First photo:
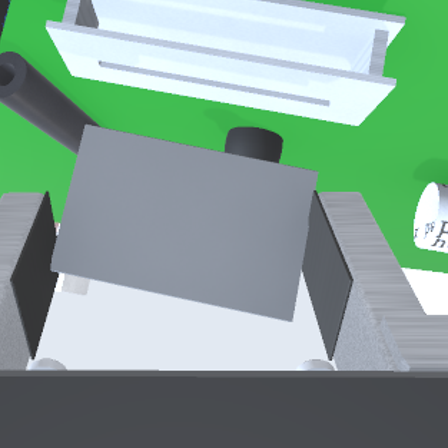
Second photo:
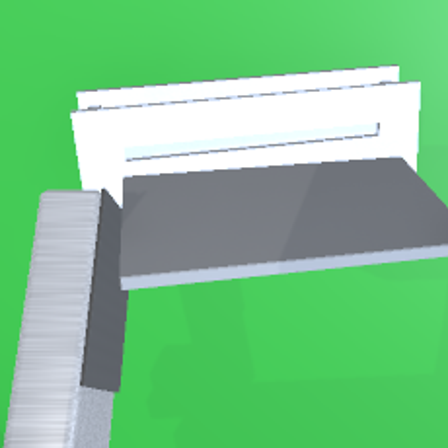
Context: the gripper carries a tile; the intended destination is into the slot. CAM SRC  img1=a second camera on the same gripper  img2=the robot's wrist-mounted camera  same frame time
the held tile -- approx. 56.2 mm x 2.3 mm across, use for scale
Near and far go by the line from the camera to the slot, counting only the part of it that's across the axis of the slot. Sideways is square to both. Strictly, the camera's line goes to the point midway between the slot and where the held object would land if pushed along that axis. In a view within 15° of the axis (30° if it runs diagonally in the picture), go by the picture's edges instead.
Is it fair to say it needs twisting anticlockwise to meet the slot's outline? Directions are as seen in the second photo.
Yes
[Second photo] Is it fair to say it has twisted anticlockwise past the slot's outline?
No
